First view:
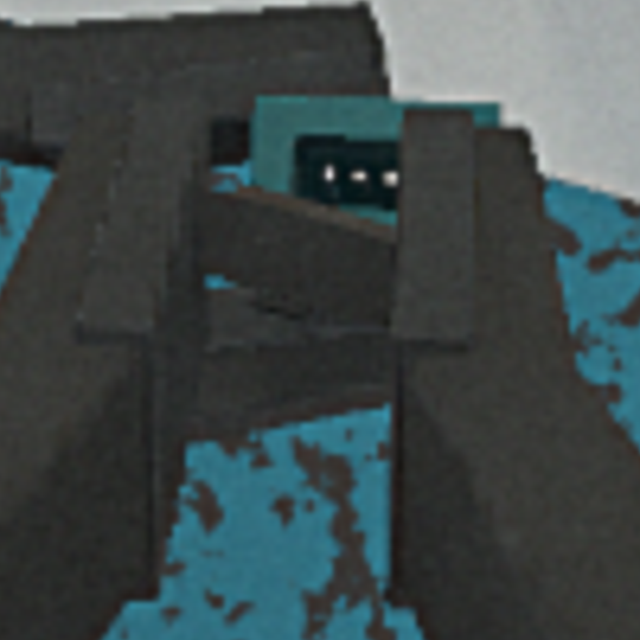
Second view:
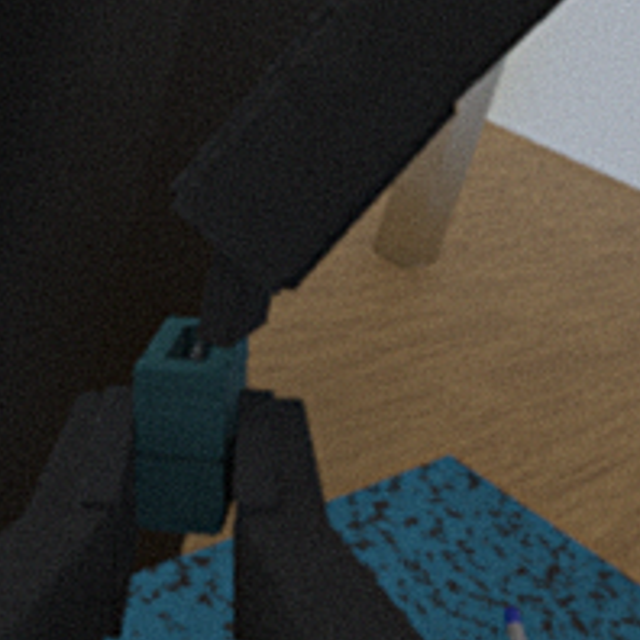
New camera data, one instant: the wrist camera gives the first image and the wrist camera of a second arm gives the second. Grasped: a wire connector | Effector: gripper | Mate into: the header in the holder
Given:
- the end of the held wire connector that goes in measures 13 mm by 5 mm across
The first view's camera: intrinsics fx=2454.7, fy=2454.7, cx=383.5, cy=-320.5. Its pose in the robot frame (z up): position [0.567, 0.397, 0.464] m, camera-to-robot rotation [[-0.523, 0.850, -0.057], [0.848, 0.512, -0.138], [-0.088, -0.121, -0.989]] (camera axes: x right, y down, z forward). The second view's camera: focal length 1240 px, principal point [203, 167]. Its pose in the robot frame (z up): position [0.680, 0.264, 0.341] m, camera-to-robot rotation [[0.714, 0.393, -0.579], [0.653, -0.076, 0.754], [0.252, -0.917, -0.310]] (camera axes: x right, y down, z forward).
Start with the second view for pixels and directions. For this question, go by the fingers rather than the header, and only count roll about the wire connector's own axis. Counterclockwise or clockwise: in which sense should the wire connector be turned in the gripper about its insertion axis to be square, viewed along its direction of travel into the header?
Counterclockwise

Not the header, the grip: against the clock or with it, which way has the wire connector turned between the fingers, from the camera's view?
with

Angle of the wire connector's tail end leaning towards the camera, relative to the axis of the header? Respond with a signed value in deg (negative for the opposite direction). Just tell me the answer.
3

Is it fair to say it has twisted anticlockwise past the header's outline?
No

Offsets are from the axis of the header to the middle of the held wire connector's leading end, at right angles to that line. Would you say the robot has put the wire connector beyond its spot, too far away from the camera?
No

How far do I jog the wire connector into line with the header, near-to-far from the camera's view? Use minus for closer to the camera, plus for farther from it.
+5.2 mm
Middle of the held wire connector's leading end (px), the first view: [317, 237]
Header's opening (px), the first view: [376, 172]
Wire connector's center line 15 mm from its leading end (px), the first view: [304, 247]
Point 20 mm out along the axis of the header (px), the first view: [370, 122]
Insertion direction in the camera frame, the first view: [0.02, 0.37, 0.93]
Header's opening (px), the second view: [194, 342]
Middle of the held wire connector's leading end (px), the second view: [231, 331]
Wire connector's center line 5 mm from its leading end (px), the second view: [239, 297]
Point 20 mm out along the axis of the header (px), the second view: [196, 201]
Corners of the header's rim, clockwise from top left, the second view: [184, 324], [224, 327], [205, 362], [163, 358]
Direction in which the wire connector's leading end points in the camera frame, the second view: [-0.20, 0.95, 0.25]
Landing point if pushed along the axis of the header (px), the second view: [230, 356]
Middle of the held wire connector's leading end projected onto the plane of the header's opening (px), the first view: [319, 244]

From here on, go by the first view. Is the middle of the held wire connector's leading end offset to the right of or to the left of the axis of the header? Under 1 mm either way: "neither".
Left
